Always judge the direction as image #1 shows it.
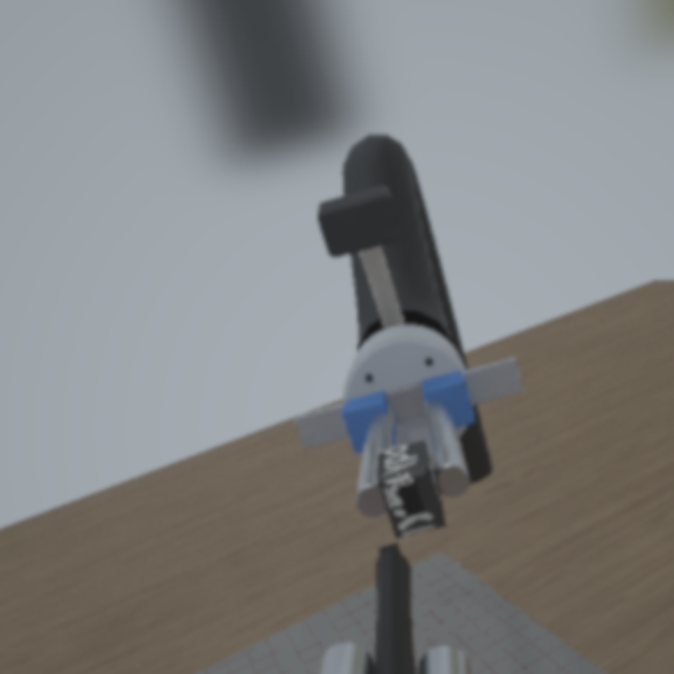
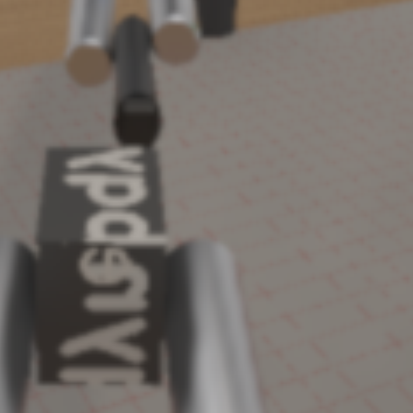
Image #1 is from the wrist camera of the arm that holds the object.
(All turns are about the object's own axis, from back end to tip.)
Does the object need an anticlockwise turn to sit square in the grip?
no

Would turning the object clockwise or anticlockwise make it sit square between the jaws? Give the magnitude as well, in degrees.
18° clockwise
